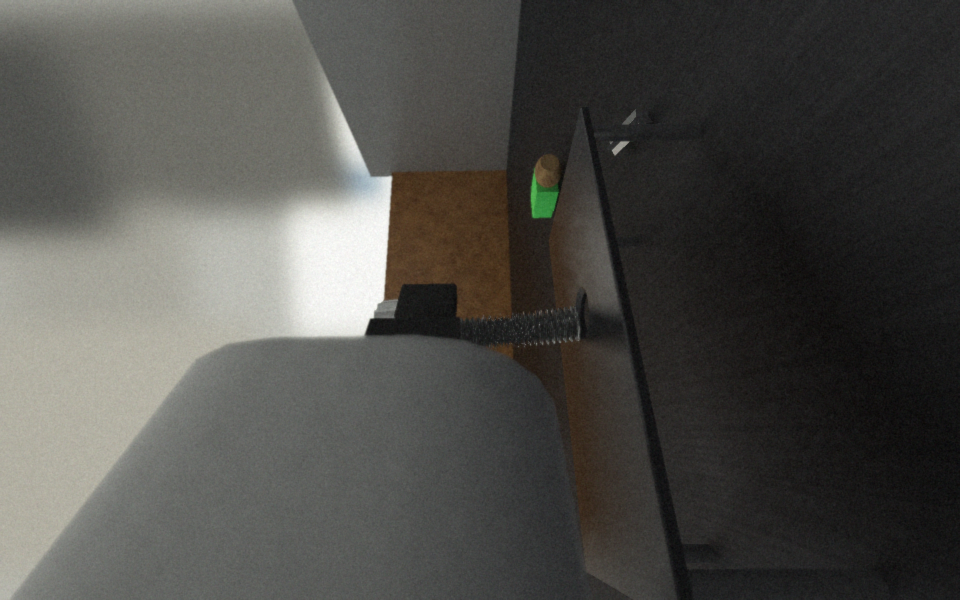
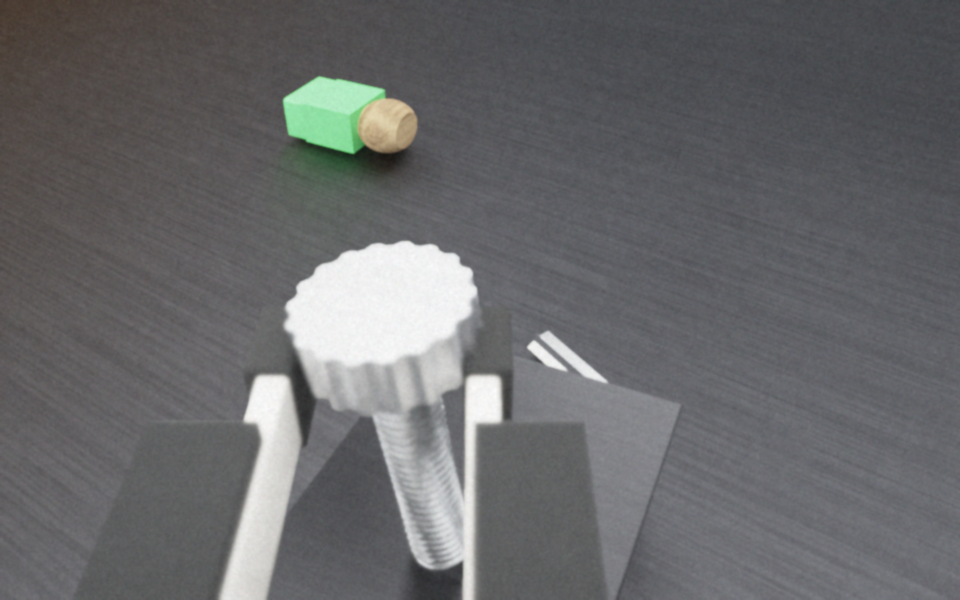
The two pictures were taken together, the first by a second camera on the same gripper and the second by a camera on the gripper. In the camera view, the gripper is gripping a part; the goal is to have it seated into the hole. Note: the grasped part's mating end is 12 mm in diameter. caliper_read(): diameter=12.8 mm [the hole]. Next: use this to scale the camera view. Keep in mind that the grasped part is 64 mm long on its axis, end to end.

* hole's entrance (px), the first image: (581, 313)
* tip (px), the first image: (577, 323)
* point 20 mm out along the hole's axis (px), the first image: (518, 313)
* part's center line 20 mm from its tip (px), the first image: (516, 329)
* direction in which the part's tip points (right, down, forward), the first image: [0.99, -0.11, -0.08]
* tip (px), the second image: (441, 544)
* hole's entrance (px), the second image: (464, 547)
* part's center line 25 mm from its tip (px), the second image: (421, 464)
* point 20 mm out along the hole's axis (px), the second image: (462, 483)
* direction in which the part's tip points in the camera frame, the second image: [0.11, 0.77, 0.63]
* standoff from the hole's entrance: 1 mm
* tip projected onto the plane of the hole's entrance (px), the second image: (441, 547)
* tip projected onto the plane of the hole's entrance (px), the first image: (579, 323)
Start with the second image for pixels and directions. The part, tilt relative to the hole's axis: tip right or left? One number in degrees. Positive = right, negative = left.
+7
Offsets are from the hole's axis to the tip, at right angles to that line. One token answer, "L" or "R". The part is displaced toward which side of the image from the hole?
L
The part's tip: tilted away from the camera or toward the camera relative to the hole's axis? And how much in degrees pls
0 degrees
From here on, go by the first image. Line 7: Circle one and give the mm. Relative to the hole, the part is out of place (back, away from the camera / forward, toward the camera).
Back, away from the camera, 3 mm
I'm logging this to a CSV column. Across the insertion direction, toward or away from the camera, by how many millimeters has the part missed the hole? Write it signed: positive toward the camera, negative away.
-3
